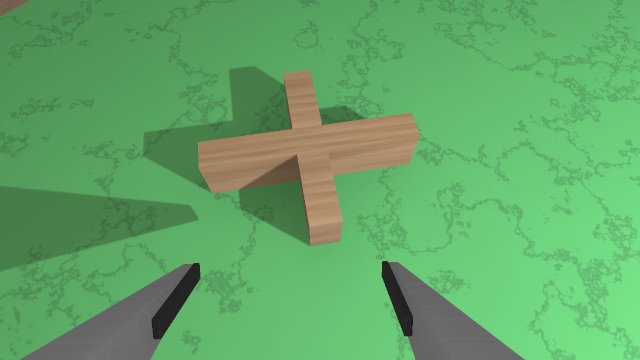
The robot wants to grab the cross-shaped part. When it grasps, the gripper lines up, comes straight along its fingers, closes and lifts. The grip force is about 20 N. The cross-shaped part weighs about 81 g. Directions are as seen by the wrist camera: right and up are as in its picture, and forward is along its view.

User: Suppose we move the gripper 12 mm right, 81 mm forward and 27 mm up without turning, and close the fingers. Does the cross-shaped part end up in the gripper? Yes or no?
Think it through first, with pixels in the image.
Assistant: Open fingertips: [261, 193] and [379, 192]
Their height above the table: 16 mm
Way in: clear.
The fingers overlap it by 25 mm from their tips.
Width at the pads: 21 mm
Once gripped, the pads press on it head-on.
Weight: about 81 g
Center of mass: [310, 153]
The pads can hold that.
Answer: Yes
